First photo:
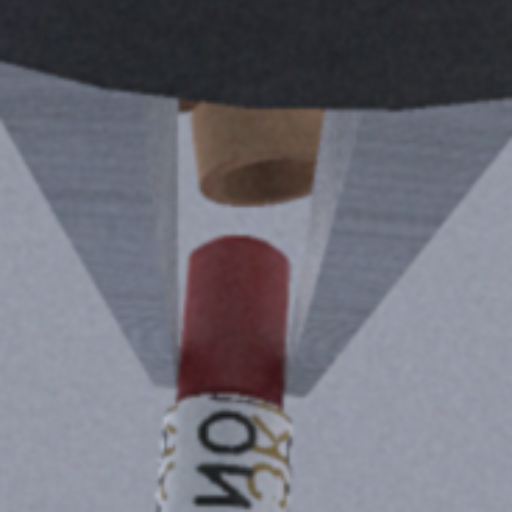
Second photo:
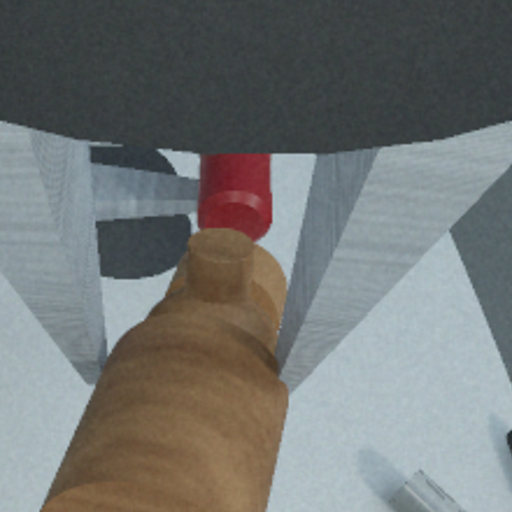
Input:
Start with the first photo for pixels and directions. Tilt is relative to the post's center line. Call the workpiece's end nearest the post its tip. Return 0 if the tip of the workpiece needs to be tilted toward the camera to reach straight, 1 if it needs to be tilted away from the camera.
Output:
0

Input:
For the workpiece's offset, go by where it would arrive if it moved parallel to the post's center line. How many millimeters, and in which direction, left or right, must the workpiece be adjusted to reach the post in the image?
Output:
4.1 mm, left

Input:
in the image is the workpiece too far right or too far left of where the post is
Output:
too far right

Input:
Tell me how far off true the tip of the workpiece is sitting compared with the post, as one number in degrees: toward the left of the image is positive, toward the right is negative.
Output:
-11°

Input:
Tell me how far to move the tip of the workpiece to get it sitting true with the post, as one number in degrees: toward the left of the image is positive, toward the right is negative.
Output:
11°
